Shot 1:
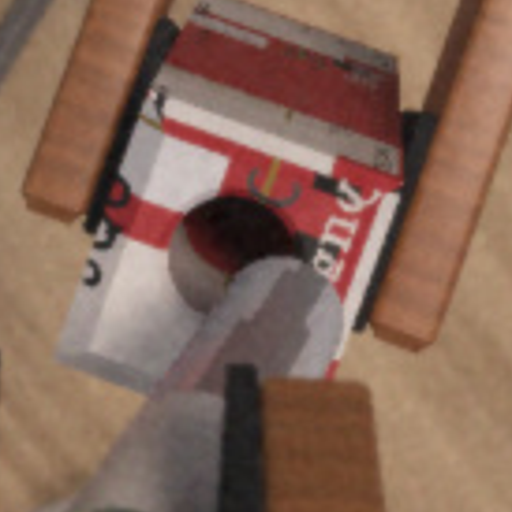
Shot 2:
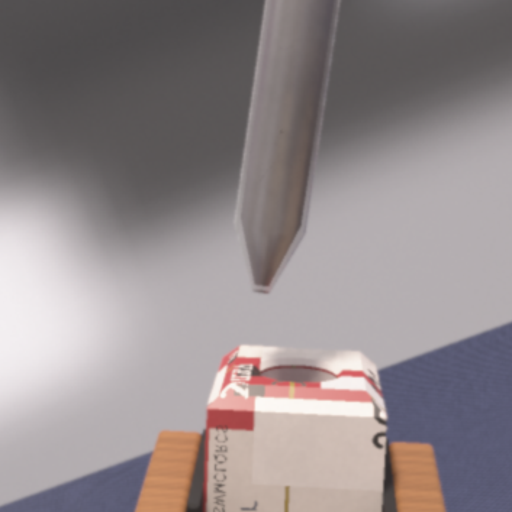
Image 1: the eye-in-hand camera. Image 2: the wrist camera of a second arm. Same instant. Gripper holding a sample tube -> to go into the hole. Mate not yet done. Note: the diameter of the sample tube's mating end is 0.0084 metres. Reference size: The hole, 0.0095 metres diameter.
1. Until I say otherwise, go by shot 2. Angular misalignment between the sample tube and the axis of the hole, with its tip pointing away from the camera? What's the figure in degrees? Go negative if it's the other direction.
-3

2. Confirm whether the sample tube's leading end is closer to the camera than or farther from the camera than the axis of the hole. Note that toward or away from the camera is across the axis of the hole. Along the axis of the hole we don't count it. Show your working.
Shot 2: tip at [260, 291], hole at [298, 369]
Shot 1: tip at [297, 292], hole at [231, 260]
Let g be the gap along the axis, d the offset away from shot 2's camera, and s the offset to the right in shot 2
s ≈ -4.9 mm
In shot 2 it looks 8.9 mm out along the axis: 0.96 g + 0.27 d + 0.01 s = 8.9
In shot 1 it looks 1.0 mm out along the axis: 0.22 g + 0.97 d - 0.08 s = 1.0
Solving: g = 9.8 mm, d = -1.6 mm
So: closer

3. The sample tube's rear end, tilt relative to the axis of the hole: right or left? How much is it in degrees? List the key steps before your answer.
Tip at [260, 291]
30 mm back along its center line: [297, 35]
If it were straight, that would be at [271, 32]
The difference has a component of 26.5 px right
At about 8.78 px/mm, that's 26.5 / 8.78 = 3.0 mm
Its rear end leans asin(3.0 / 30) = 6° that way, so its tip points left
So: 6° right
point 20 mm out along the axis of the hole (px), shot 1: [215, 325]
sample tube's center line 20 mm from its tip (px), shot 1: [253, 366]
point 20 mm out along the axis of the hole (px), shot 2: [306, 204]
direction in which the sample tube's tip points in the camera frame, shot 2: [-0.14, 0.99, 0.09]
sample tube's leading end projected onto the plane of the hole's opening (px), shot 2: [257, 371]
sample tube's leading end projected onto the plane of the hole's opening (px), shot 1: [301, 263]

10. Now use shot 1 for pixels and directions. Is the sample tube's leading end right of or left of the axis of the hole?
right
